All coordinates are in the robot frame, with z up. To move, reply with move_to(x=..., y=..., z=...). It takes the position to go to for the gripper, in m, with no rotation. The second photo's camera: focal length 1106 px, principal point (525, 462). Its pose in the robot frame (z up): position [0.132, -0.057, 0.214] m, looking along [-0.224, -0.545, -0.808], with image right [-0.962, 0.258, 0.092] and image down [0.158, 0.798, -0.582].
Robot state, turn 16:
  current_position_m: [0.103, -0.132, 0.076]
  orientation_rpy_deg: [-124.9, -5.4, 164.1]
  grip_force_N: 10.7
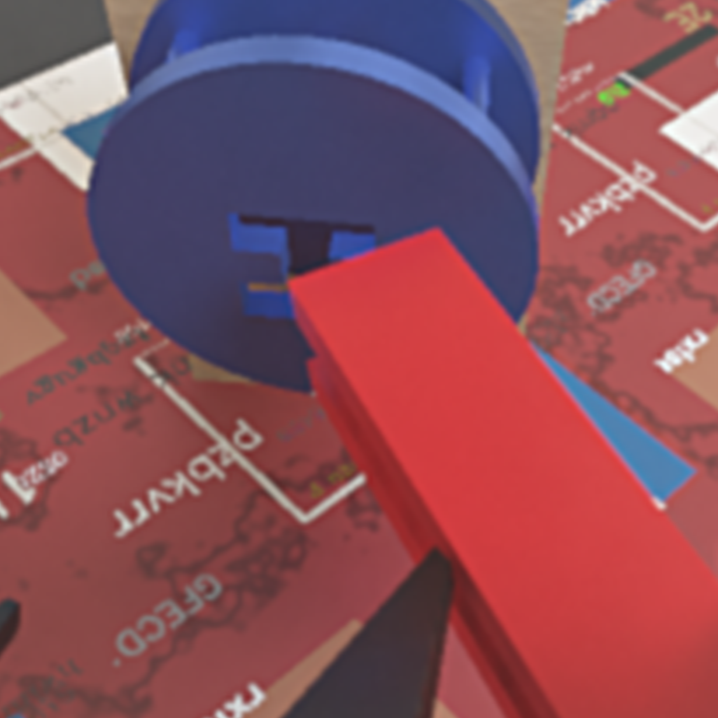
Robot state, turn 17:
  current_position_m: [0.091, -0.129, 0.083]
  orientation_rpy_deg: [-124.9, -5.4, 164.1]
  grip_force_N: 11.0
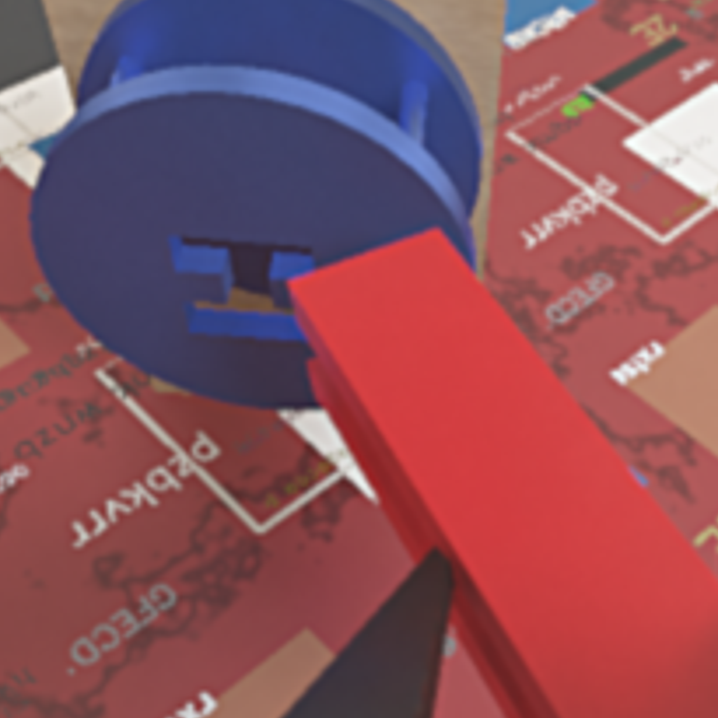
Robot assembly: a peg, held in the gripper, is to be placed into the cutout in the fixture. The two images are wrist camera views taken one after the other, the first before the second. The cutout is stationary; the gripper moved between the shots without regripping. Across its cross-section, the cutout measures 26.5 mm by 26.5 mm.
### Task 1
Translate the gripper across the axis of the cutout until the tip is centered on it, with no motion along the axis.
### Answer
move_to(x=0.117, y=-0.137, z=0.062)

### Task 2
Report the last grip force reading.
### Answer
11.0 N

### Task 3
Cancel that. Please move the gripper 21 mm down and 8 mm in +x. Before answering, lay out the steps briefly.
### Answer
Now at [0.091, -0.129, 0.083]
Move by [0.008, 0.000, -0.021]
x: 0.091 + 0.008 = 0.099
y: -0.129 + 0.000 = -0.129
z: 0.083 - 0.021 = 0.062
Final answer: move_to(x=0.099, y=-0.129, z=0.062)

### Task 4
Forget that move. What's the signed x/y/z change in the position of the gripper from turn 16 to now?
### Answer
[-0.012, 0.003, 0.007]
